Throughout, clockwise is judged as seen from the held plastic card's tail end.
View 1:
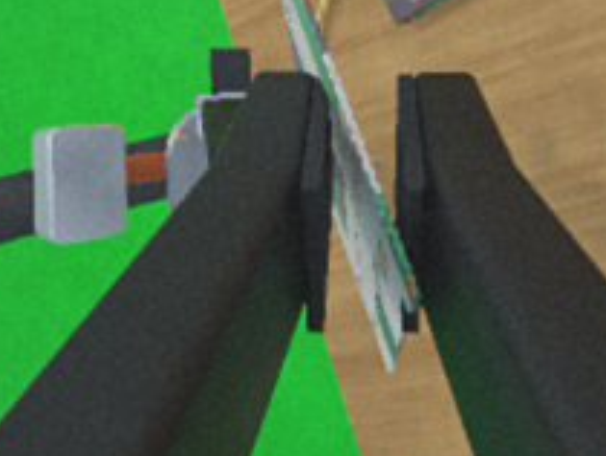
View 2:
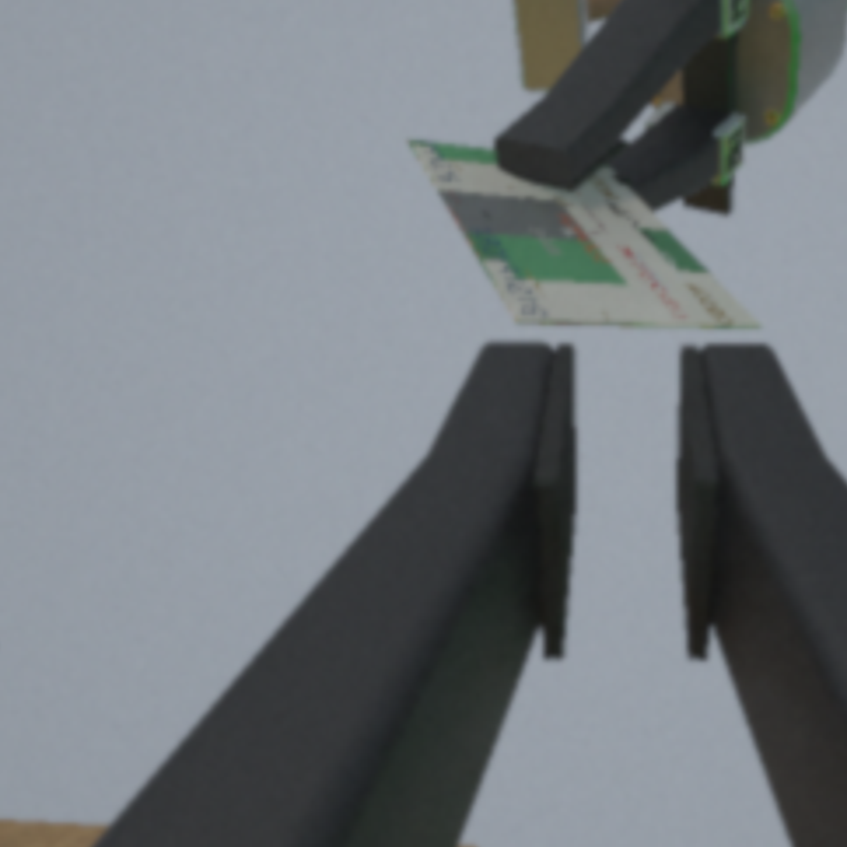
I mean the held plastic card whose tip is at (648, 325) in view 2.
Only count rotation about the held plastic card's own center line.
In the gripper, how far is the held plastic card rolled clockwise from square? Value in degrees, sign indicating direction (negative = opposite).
-19.8
